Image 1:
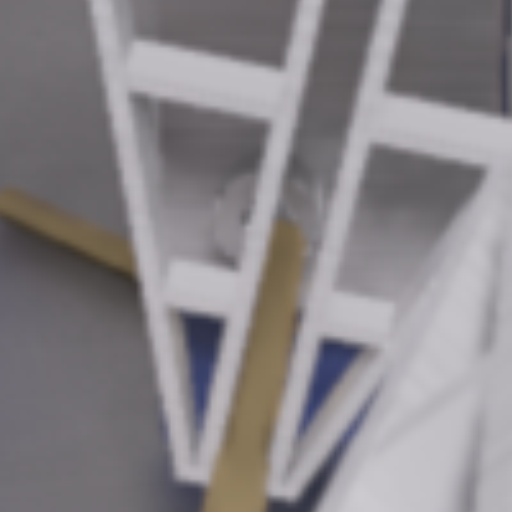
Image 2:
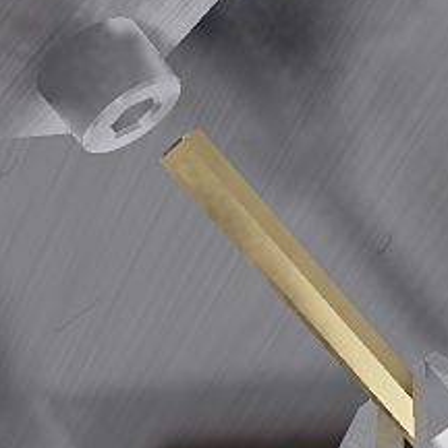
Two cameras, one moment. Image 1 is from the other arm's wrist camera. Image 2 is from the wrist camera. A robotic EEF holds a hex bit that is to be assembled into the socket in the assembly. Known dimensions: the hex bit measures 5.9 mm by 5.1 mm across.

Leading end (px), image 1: (283, 237)
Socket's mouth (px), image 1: (266, 222)
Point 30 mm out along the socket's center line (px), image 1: (247, 322)
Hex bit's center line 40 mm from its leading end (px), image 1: (245, 447)
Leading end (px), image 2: (177, 143)
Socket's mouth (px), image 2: (135, 117)
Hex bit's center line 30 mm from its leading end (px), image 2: (355, 345)
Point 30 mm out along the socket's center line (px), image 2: (303, 331)
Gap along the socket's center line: 5.4 mm
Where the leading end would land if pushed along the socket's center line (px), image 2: (146, 103)
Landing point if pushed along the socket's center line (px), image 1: (285, 221)

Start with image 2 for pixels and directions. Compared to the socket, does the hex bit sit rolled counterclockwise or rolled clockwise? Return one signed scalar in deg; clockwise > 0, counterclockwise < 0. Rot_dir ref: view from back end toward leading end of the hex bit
+12

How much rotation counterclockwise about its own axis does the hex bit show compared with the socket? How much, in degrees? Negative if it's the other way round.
-12

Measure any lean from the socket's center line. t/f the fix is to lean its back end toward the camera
true

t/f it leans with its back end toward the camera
false

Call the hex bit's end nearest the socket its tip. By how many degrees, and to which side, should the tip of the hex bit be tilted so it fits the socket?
3° to the right

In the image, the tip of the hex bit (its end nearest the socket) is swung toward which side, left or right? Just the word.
left

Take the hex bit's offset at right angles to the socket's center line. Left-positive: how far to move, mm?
1.9 mm

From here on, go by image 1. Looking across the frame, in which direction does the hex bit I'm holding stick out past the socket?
To the right.

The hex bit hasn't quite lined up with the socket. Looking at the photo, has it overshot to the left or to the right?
It has overshot to the right.

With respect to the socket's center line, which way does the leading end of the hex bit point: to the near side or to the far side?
Near side
